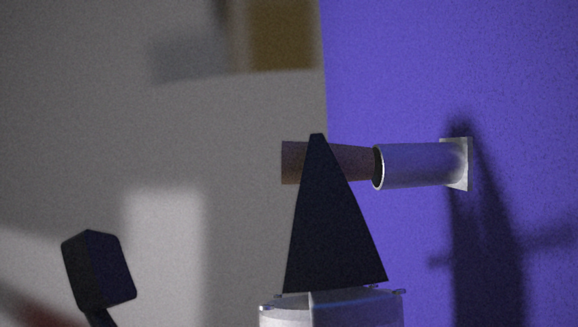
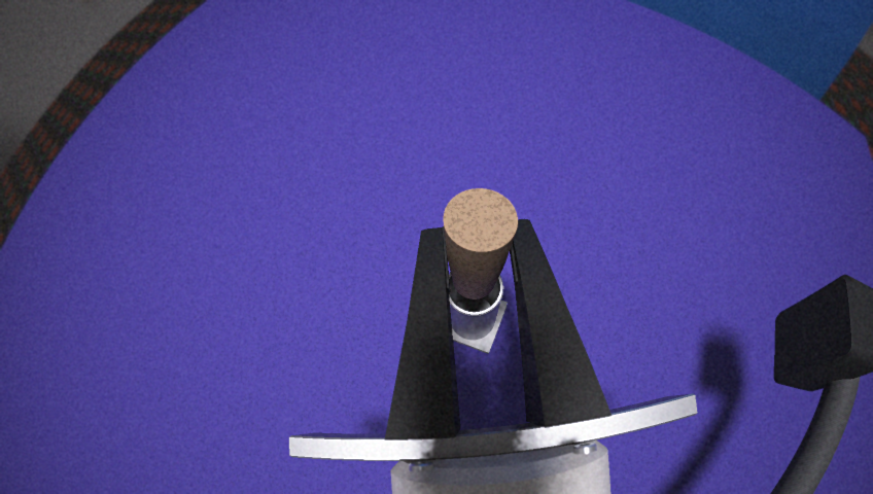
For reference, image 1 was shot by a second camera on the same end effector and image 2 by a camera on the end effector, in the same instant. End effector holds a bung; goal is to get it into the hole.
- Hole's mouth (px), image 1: [375, 167]
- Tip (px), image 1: [369, 163]
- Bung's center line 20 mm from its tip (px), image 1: [326, 163]
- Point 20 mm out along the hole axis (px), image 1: [332, 169]
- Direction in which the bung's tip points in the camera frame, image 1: [1.00, 0.01, 0.00]
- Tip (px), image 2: [474, 279]
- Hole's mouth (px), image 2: [474, 286]
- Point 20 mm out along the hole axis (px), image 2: [475, 265]
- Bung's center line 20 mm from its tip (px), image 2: [477, 253]
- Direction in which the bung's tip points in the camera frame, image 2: [0.04, 0.47, 0.88]
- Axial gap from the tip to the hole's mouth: 3 mm
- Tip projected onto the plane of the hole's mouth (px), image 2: [473, 281]
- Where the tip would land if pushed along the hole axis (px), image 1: [374, 163]
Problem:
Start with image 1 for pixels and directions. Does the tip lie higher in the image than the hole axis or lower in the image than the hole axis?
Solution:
Higher
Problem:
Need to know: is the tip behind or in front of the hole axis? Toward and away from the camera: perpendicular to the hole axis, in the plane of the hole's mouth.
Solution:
Behind
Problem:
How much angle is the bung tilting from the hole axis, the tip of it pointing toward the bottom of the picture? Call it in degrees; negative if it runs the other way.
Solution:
3.3
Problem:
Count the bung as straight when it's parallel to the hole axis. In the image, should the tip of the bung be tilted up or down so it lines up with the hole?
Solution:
up
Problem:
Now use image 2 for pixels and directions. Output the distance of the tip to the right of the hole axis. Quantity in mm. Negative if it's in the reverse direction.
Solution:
0
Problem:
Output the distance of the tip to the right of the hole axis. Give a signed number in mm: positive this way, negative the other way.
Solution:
0
